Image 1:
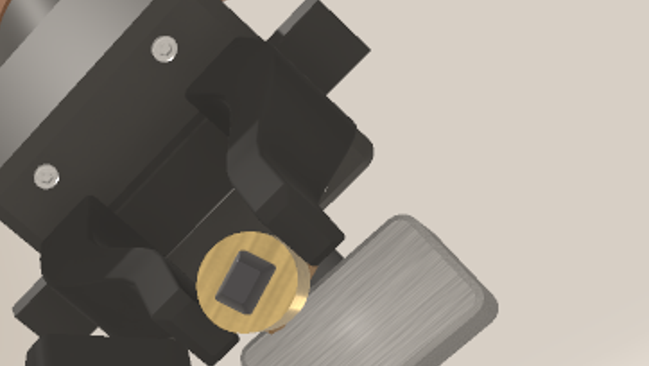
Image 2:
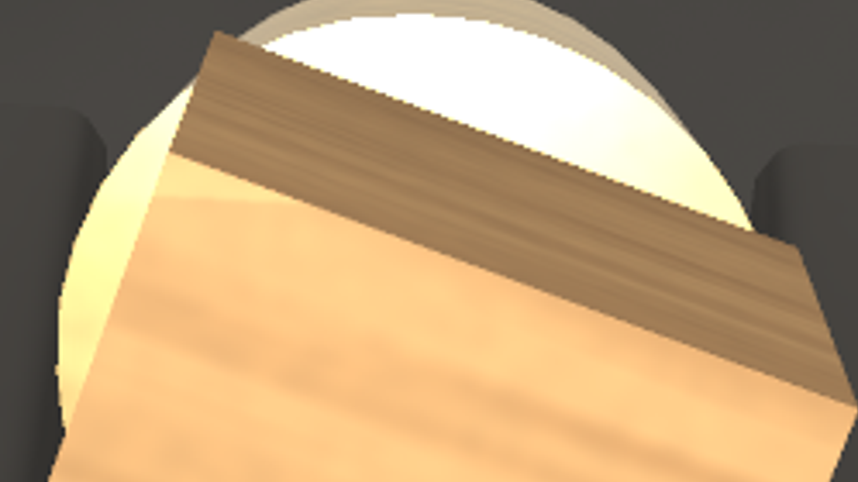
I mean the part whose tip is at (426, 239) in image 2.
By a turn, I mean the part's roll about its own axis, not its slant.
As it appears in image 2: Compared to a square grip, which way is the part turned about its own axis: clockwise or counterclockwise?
clockwise
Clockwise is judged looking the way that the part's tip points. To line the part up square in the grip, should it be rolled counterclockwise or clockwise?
counterclockwise
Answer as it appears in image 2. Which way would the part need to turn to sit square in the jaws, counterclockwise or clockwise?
counterclockwise
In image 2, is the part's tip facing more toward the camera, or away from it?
away
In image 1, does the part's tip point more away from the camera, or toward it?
toward
